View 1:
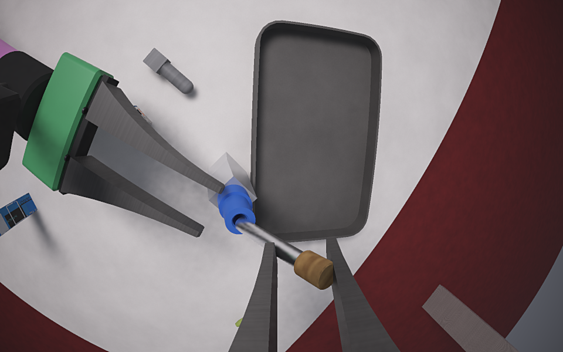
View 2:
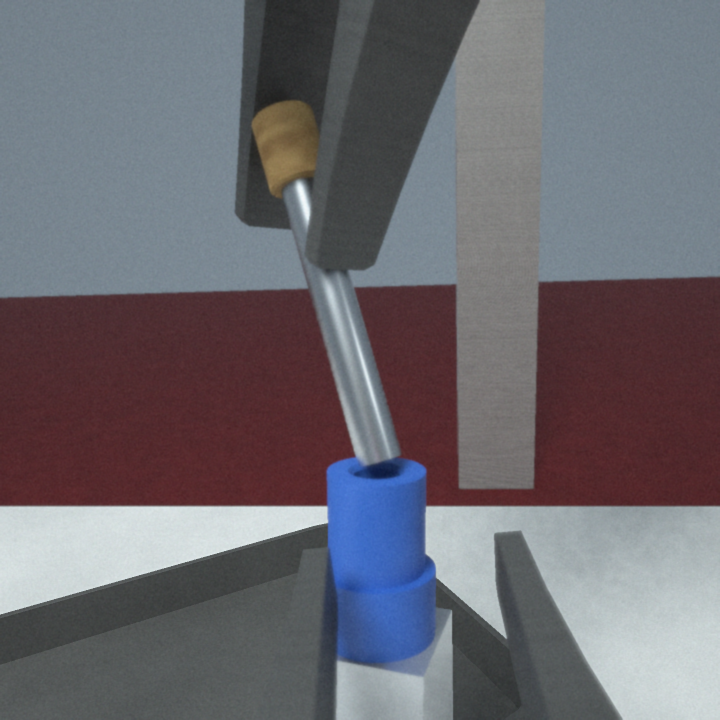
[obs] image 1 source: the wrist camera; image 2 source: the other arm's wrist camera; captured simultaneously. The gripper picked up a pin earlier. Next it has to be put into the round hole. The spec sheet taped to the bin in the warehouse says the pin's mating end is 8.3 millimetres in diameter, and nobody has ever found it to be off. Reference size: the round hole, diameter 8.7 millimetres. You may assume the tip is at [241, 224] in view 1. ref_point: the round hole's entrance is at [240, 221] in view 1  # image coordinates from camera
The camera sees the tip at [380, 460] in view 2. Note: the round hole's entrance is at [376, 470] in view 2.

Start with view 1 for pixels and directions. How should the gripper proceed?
Tilt the pin's rear end 21 degrees to the left and 2 degrees further from the camera, pivoting on its tip. Shift the pin 1.0 mm nearer to the camera. Then slide it straight in.
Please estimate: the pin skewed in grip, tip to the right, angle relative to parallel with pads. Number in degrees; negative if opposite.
-39
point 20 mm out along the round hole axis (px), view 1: [246, 239]
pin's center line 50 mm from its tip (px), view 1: [297, 258]
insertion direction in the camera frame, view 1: [-0.30, -0.33, 0.90]
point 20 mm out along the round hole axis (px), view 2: [376, 363]
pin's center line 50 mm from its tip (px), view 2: [307, 207]
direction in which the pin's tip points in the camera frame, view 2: [0.28, 0.96, -0.09]
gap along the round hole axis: 1.7 mm
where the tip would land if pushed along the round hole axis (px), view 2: [380, 469]
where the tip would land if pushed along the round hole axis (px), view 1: [240, 222]
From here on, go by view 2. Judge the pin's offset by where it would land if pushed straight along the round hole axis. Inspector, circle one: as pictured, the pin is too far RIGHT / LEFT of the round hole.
Right
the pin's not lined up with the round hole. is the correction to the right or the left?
to the left
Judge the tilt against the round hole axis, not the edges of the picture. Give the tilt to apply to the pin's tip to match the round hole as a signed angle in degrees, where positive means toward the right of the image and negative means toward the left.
-16°
